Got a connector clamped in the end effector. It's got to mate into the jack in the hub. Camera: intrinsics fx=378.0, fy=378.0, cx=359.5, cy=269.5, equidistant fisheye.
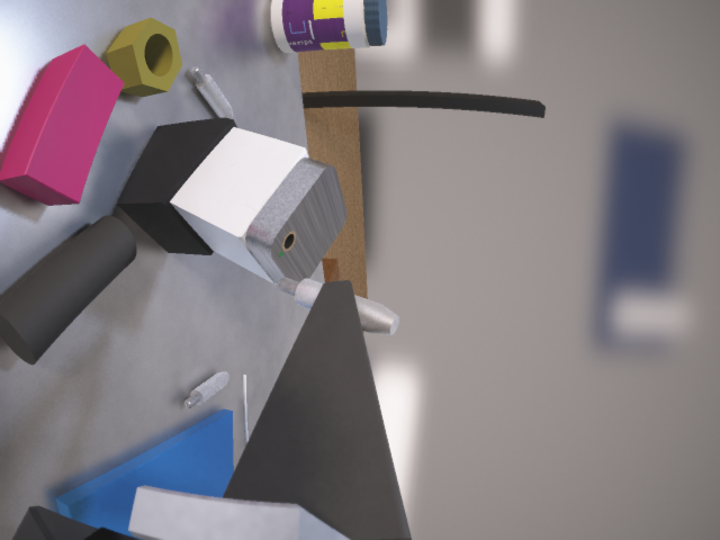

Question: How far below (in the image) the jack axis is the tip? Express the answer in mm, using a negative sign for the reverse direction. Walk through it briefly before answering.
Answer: Tip at x=281, y=283, jack at x=289, y=241
Gap along the axis ≈ 0.5 mm
Pushed straight in, it lands at x=280, y=282
Its miss has a component of 41.0 px toward the bottom of the picture
Scale that way ≈ 2.66 px/mm
Offset = 41.0 / 2.66 = 15.4 mm
Answer: 15.4

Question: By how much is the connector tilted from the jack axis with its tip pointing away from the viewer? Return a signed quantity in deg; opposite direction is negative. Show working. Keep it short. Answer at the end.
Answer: If it were straight, the connector would be seen about 62° from end-on
It's seen about 53° from end-on
Its back end leans 62 - 53 = 9° toward the viewer, so its tip points away from the viewer
Answer: 9

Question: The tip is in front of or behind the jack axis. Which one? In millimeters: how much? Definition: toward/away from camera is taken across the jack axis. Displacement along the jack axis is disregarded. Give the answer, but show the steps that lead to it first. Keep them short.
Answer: Tip at x=281, y=283, jack at x=289, y=241
Gap along the axis ≈ 0.5 mm
Pushed straight in, it lands at x=280, y=282
Its miss has a component of 10.5 px away from the viewer
Scale that way ≈ 1.28 px/mm
Offset = 10.5 / 1.28 = 8.2 mm
Answer: 8.2 mm behind
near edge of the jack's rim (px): x=285, y=239
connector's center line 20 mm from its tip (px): x=323, y=299
